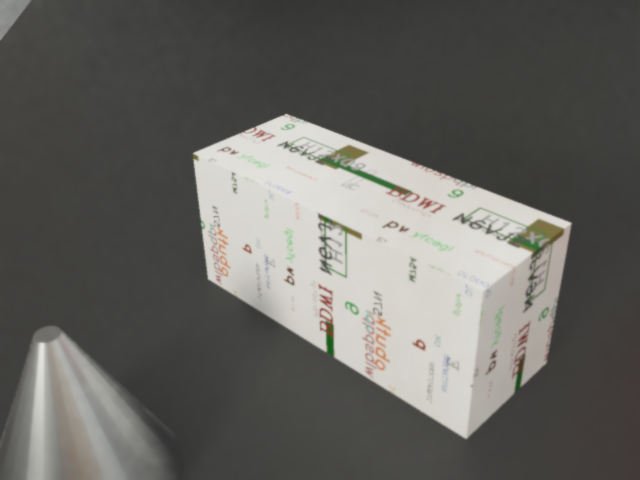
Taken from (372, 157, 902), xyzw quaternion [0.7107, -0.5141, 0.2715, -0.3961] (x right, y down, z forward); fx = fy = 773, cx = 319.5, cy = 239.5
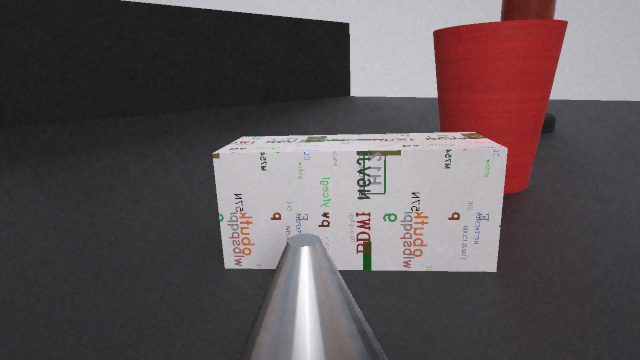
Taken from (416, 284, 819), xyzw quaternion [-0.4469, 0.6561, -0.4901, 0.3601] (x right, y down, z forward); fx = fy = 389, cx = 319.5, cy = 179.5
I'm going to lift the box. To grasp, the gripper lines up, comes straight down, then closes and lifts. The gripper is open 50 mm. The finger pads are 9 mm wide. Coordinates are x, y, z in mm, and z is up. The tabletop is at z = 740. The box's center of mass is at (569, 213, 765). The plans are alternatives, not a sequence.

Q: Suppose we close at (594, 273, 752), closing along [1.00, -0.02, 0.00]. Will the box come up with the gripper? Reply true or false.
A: false

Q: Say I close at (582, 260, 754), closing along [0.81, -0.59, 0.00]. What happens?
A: A finger hits the box on the way in.

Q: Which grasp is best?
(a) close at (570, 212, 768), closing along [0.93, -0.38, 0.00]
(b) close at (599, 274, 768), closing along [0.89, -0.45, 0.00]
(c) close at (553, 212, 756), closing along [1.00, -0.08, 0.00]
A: (a)

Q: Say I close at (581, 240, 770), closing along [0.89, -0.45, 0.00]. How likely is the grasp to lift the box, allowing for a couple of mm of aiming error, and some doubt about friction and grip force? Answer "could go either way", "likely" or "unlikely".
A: likely

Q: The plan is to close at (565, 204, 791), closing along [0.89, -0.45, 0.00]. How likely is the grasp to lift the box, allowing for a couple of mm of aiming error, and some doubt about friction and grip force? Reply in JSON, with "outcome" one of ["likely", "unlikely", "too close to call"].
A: {"outcome": "too close to call"}
